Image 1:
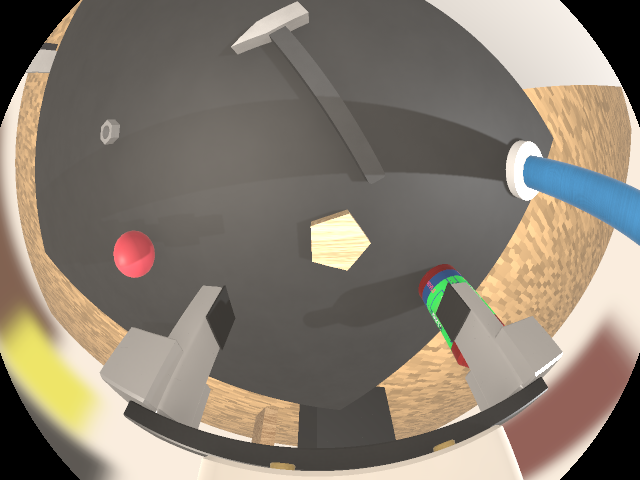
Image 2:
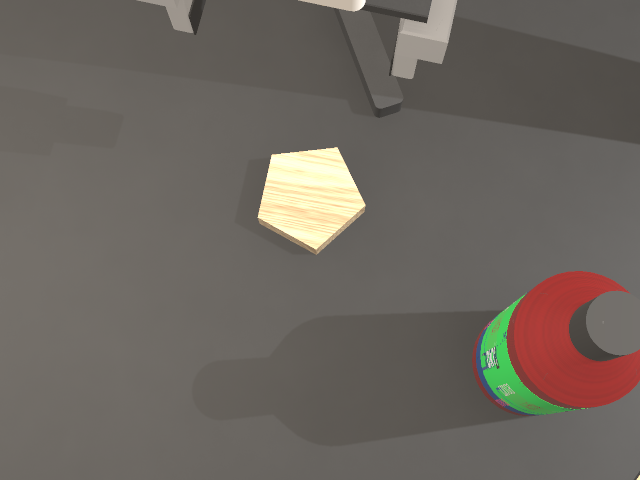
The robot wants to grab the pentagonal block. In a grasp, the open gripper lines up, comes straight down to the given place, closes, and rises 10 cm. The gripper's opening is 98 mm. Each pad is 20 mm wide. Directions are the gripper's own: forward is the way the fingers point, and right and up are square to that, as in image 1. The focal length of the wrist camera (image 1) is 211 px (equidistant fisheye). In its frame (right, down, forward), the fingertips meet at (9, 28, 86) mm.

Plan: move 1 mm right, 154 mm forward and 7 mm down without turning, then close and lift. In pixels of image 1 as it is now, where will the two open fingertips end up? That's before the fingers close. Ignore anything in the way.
(283, 214) and (371, 215)

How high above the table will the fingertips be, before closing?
5 mm

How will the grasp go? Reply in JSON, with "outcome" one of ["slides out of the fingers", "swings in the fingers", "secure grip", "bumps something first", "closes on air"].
{"outcome": "slides out of the fingers"}

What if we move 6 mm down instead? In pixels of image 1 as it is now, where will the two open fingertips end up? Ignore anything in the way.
(233, 312) and (437, 308)

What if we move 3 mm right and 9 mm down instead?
(240, 317) and (440, 312)

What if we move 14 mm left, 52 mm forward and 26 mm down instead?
(243, 282) and (380, 283)

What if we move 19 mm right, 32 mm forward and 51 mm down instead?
(289, 329) and (422, 322)

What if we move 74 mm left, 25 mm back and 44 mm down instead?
(138, 364) and (286, 400)

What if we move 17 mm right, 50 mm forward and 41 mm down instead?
(287, 302) and (415, 298)

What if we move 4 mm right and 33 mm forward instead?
(255, 265) and (421, 264)
